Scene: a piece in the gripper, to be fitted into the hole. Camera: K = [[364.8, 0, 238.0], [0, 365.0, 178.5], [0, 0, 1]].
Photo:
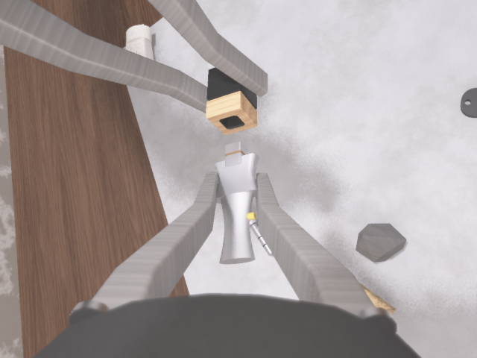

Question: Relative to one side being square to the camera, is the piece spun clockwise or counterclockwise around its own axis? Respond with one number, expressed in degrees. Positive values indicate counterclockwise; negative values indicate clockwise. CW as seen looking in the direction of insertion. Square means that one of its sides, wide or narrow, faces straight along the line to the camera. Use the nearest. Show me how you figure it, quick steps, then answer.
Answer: Across its tip, its midline runs from (228, 149) to (244, 144)
Square to the camera, that would run from (227, 147) to (245, 146)
So it's rolled about 28° counterclockwise
Answer: 28
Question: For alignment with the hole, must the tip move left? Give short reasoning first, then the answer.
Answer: Tip at (236, 146), hole at (232, 122)
Gap along the axis ≈ 8.6 mm
Pushed straight in, it lands at (236, 127)
Its miss has a component of 4.8 px right
Scale that way ≈ 2.59 px/mm
Offset = 4.8 / 2.59 = 1.9 mm
Answer: Yes
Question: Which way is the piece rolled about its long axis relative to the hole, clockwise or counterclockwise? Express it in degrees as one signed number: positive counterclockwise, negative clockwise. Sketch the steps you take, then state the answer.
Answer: Across its tip, its midline runs from (228, 149) to (244, 144)
Matched to the hole, that would run from (228, 149) to (244, 144)
So it's rolled about 0°
Answer: 0
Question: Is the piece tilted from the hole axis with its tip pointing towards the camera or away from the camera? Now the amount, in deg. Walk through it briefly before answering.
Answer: If it were straight, the piece would be seen about 61° from end-on
It's seen about 58° from end-on
Its rear end leans 61 - 58 = 3° towards the camera, so its tip points away from the camera
Answer: Away, 3°
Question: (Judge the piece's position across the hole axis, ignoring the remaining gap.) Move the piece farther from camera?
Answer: No
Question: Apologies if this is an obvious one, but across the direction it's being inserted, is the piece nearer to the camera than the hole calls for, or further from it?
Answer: further
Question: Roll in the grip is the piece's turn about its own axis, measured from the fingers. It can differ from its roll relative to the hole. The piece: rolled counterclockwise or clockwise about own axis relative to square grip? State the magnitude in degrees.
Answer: Counterclockwise, 28°
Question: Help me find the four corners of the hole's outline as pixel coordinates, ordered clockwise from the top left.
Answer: (218, 120), (236, 115), (245, 125), (228, 129)
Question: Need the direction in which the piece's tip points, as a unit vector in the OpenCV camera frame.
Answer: [-0.01, -0.89, 0.46]
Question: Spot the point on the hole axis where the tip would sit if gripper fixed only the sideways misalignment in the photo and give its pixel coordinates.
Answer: (231, 142)
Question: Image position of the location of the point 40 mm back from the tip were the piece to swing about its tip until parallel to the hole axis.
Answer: (235, 251)
